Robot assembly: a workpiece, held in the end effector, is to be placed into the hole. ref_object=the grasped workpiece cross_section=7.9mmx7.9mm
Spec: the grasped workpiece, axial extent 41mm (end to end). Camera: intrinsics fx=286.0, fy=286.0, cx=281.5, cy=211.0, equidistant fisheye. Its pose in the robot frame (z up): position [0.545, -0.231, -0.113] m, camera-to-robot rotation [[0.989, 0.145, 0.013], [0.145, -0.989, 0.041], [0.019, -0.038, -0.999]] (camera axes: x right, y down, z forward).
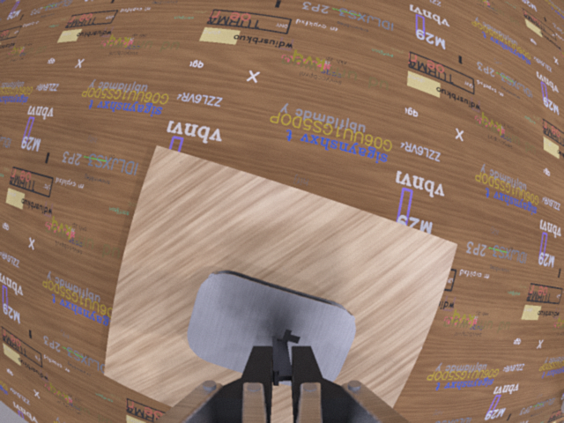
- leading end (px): (279, 343)
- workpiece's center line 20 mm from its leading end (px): (281, 358)
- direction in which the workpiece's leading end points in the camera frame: [-0.04, 0.08, 1.00]
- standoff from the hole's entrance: 0.03 cm
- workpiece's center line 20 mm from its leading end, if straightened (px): (280, 360)
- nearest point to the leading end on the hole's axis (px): (291, 338)
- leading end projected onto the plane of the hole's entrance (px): (279, 343)
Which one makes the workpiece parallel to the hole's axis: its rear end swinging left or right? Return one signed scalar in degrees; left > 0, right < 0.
1.4
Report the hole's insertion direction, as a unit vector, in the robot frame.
[0.00, 0.00, -1.00]
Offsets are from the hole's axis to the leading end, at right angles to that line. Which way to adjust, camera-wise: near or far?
Near.
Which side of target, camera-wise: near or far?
Far.
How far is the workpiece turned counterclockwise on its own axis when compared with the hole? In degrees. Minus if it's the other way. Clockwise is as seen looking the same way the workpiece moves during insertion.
17.9
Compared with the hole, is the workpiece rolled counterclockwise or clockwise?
counterclockwise
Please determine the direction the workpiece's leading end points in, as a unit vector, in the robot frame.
[-0.01, -0.05, -1.00]
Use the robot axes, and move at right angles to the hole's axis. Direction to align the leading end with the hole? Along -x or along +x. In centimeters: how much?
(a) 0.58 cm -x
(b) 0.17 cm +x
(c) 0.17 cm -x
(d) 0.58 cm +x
d
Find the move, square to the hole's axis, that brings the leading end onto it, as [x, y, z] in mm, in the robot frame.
[5.8, 3.8, 0.0]
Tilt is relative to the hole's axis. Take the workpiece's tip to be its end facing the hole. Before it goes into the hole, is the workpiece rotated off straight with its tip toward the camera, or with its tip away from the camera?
It's rotated with its tip away from the camera.
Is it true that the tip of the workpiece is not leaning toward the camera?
Yes
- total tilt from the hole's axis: 2.8°
